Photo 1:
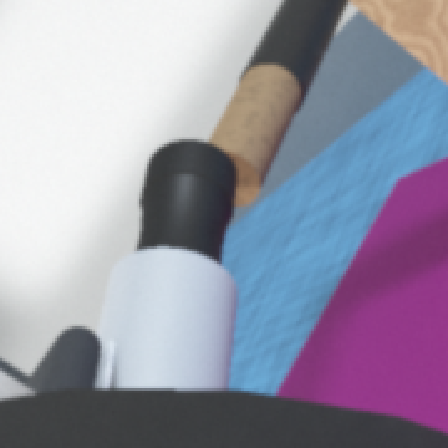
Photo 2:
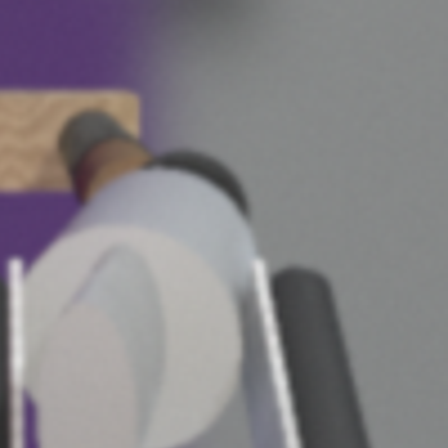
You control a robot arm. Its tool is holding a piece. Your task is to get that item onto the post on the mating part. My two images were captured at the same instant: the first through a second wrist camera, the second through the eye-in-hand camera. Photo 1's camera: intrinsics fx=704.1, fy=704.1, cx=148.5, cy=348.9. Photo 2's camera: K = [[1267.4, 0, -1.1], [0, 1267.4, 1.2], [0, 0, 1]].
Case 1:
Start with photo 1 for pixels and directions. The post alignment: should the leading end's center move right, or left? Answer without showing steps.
Right
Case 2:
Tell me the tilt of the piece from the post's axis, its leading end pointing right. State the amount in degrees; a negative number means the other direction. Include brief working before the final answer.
Leading end at [192, 174]
30 mm back along its center line: [173, 289]
If it were straight, that would be at [136, 276]
The difference has a component of 38.9 px right
At about 5.41 px/mm, that's 38.9 / 5.41 = 7.2 mm
Its rear end leans asin(7.2 / 30) = 14° that way, so its leading end points left
Answer: -14
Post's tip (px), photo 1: [226, 179]
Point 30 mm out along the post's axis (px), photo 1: [176, 279]
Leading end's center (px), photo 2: [185, 212]
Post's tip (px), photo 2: [134, 205]
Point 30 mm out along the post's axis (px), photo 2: [156, 236]
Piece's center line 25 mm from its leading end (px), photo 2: [166, 251]
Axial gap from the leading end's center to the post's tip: 5.2 mm
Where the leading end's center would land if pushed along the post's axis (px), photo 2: [180, 207]
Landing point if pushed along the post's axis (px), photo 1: [200, 158]
